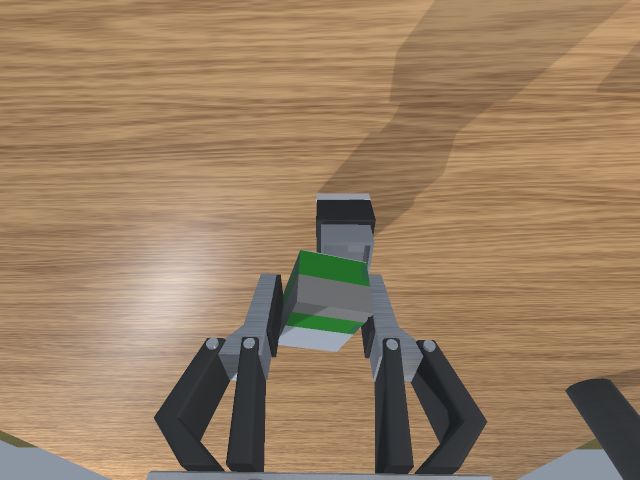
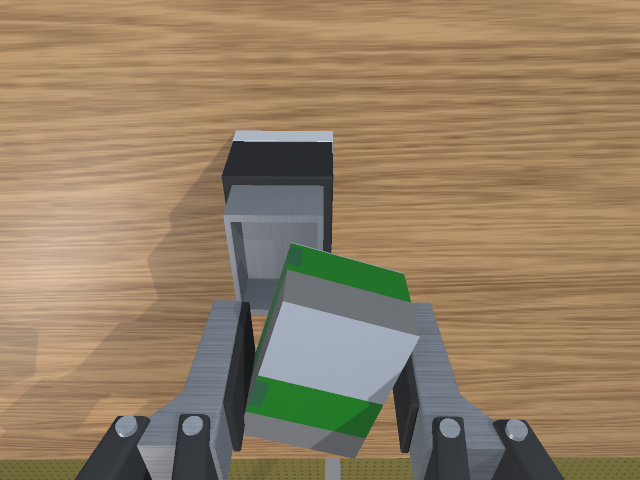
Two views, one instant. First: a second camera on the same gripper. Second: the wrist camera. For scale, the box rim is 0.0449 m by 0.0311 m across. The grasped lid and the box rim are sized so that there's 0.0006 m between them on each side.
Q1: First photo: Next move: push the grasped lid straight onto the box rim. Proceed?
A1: No. Tilt the grasped lid's rear end 9° towards the camera, pivoting on its leading end. Twist it 17° counterclockwise, as seen from its rear end. Move the grasped lid 15.4 mm right and 7.7 mm away from the camera. Then slide it straight on.
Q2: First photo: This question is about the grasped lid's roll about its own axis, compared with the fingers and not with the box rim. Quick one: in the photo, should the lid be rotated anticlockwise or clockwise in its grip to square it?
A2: It should be rotated anticlockwise in its grip.
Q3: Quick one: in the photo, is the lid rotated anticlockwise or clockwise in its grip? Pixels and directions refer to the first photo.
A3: It's rotated clockwise in its grip.
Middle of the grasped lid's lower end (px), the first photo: (320, 281)
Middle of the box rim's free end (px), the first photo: (345, 269)
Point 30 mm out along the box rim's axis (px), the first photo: (348, 308)
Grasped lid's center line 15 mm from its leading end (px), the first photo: (320, 305)
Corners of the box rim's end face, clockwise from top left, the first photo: (321, 241), (374, 242), (365, 293), (320, 292)
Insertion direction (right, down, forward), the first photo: [0.01, -0.62, 0.78]
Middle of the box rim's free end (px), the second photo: (277, 269)
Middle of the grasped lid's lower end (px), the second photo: (323, 319)
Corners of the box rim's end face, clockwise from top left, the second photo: (223, 215), (323, 215), (322, 315), (238, 314)
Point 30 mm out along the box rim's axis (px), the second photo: (268, 338)
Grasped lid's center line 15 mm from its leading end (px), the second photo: (323, 352)
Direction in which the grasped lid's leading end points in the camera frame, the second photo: [0.01, -0.49, 0.87]
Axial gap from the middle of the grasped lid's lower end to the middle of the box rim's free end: 16.6 mm
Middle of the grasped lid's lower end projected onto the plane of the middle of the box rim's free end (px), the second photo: (323, 284)
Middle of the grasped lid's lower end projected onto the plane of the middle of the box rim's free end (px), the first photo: (320, 261)
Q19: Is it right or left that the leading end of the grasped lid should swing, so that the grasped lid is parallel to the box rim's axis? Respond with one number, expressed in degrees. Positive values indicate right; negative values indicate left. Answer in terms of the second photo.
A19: -1
